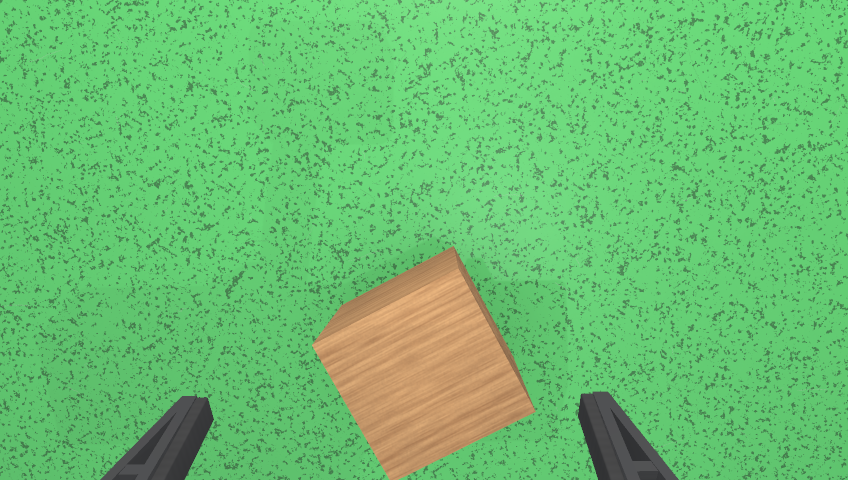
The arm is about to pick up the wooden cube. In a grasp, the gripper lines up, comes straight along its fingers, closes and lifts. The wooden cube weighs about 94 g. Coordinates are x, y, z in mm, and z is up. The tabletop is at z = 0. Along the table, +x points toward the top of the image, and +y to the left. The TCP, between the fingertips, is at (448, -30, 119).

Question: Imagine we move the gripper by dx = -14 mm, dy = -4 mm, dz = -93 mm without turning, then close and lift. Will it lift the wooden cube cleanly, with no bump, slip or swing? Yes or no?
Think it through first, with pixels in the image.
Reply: Open fingertips: (328, 337) and (524, 334)
Their height above the table: 26 mm
Way in: clear.
The fingers overlap it by 31 mm from their tips.
Width at the pads: 66 mm
Once gripped, the pads press on it about 20° from head-on.
Weight: about 94 g
Center of mass: (425, 351)
The pads can hold that.
Answer: Yes

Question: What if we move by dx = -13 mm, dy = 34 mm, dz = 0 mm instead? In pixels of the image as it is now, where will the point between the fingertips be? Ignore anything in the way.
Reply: (228, 463)

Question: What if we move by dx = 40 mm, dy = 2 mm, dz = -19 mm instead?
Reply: (389, 201)
